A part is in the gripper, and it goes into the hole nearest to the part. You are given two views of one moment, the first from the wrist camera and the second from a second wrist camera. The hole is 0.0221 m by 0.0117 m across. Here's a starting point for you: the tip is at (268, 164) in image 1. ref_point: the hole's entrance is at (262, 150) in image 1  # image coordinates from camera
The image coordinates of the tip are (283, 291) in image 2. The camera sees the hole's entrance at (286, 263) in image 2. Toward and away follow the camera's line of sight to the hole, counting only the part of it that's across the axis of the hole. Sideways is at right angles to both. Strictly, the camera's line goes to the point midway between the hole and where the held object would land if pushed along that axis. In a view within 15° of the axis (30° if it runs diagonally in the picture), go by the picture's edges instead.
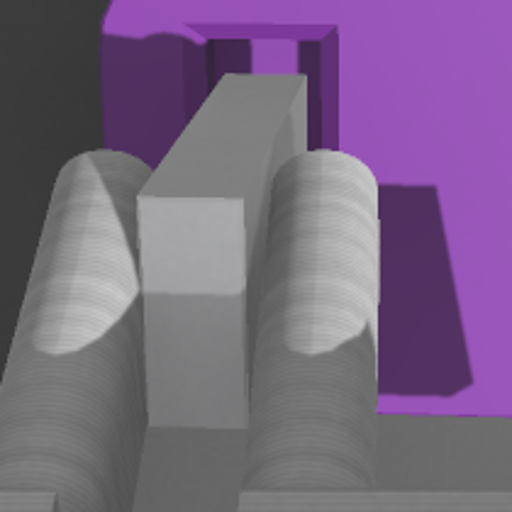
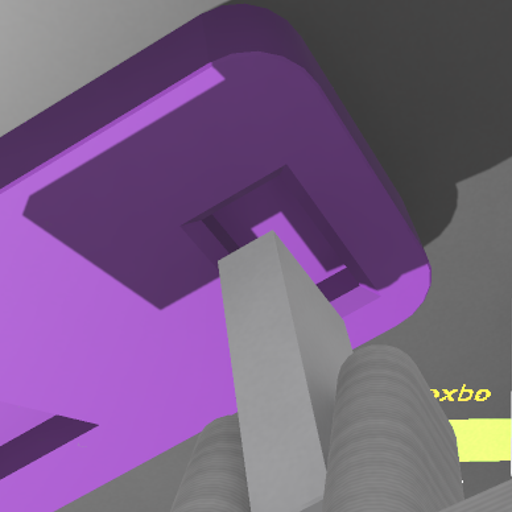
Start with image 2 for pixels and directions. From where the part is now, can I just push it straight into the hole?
Yes. It's lined up and straight, so guide it straight in.

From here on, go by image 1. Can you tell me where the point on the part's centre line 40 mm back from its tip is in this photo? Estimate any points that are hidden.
(195, 311)

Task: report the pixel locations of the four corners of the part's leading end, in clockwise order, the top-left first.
(225, 72), (306, 74), (309, 253), (230, 252)

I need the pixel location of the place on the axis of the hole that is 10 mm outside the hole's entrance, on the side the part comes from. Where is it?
(247, 177)

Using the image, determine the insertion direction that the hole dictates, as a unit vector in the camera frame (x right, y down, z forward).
[0.06, -0.26, 0.96]

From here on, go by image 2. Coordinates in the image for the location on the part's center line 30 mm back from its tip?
(322, 468)

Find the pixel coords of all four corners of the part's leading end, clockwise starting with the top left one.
(217, 259), (272, 228), (343, 319), (293, 347)

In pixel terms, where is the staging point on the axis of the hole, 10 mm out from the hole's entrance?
(297, 310)

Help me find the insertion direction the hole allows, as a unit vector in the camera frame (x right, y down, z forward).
[-0.23, -0.62, 0.75]

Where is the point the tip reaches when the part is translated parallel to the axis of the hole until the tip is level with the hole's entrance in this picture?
(278, 267)

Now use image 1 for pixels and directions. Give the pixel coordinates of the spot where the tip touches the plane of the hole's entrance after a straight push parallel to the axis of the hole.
(274, 150)
